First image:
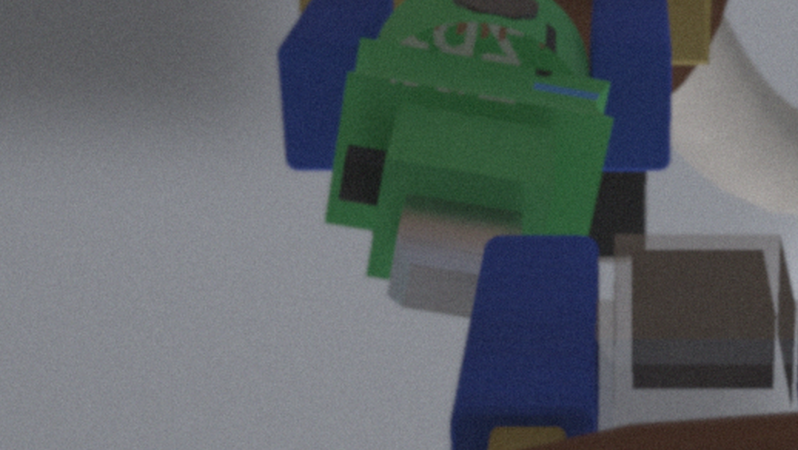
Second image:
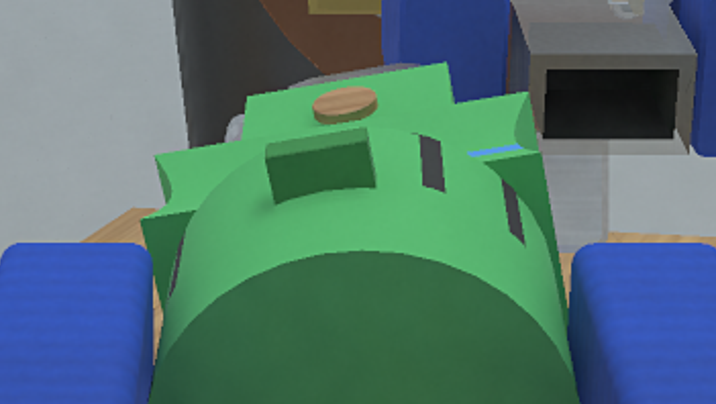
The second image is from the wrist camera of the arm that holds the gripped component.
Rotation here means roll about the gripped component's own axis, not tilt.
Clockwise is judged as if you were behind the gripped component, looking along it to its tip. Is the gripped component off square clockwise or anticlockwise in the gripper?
Anticlockwise
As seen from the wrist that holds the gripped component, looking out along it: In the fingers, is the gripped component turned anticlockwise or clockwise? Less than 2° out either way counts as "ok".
Anticlockwise
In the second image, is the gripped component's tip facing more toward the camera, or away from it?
Away
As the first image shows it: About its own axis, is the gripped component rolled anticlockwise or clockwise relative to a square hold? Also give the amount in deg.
12° clockwise
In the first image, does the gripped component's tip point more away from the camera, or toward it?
Toward
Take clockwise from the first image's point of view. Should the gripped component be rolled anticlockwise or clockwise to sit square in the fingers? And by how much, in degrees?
12° anticlockwise
